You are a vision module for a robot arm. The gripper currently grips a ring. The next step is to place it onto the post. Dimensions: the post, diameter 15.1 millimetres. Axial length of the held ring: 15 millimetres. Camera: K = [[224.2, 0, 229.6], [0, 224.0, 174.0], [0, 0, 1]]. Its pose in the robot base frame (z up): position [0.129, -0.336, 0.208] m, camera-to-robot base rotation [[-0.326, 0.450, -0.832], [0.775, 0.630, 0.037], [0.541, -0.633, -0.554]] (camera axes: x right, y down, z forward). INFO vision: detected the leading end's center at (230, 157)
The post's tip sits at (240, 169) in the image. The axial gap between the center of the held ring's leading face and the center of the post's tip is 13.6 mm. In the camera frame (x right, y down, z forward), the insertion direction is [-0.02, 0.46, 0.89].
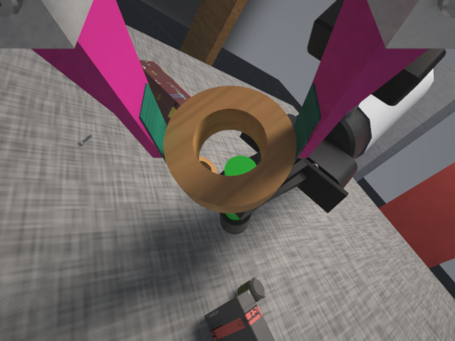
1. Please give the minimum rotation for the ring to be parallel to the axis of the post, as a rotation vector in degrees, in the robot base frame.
[2, -8, -5]
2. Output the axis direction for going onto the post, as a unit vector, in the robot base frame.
[-0.53, 0.31, -0.79]
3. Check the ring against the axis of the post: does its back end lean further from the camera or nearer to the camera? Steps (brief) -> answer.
Leading end at (230, 157)
10 mm back along its center line: (230, 146)
If it were straight, that would be at (230, 143)
The difference has a component of 3.7 px nearer to the camera
At about 2.31 px/mm, that's 3.7 / 2.31 = 1.6 mm
Its back end leans asin(1.6 / 10) = 9° that way, so its leading end points further from the camera
Answer: nearer
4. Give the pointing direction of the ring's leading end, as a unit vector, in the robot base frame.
[-0.65, 0.23, -0.72]
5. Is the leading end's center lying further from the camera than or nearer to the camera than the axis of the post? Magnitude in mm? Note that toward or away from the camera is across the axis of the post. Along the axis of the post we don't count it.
2.4 mm nearer
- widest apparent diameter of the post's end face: 33 px
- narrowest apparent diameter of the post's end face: 29 px
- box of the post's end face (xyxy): [224, 155, 257, 184]
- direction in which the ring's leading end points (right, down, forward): [0.00, 0.31, 0.95]
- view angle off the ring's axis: 22°
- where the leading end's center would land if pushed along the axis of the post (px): (229, 173)
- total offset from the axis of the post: 5.6 mm
